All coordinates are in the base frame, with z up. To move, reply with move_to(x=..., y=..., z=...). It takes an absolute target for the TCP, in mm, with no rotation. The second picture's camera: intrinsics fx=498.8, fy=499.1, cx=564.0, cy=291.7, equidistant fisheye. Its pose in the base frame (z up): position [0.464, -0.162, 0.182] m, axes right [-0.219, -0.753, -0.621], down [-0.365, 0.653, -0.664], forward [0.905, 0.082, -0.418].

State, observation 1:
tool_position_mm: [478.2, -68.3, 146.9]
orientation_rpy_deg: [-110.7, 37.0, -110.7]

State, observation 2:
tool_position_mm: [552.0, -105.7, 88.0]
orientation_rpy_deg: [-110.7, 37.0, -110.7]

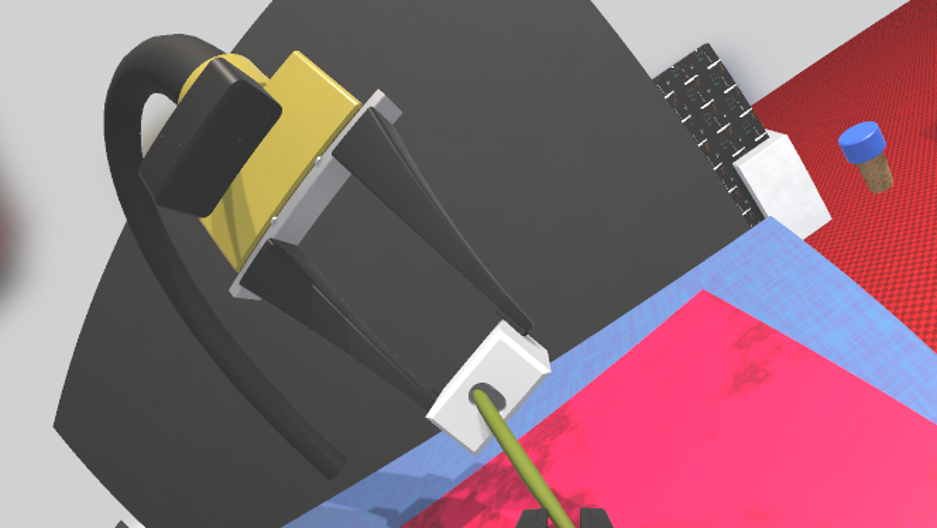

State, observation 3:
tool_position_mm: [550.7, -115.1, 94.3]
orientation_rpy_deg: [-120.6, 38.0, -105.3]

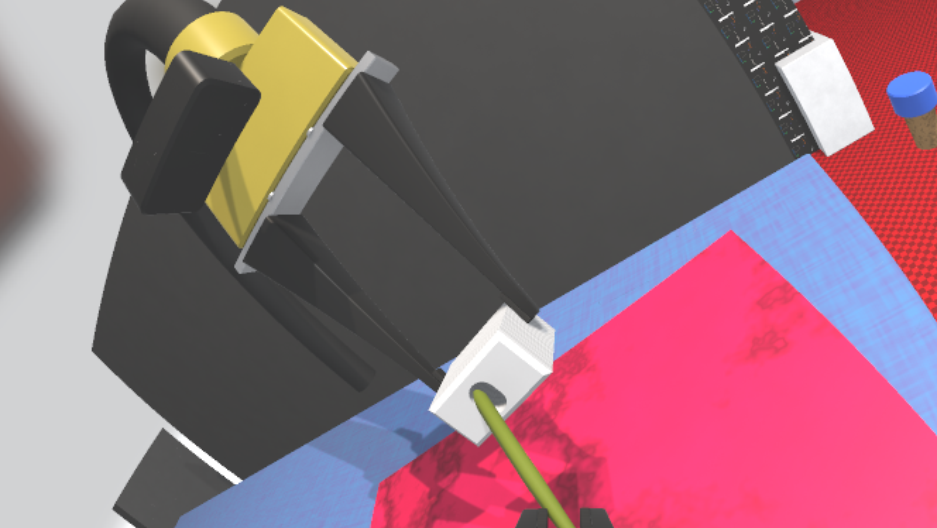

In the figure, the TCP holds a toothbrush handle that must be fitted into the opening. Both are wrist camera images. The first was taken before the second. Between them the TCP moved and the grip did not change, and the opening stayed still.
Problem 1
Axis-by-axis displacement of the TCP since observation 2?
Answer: [-1.3, -9.4, 6.3]
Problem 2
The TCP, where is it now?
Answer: [550.7, -115.1, 94.3]
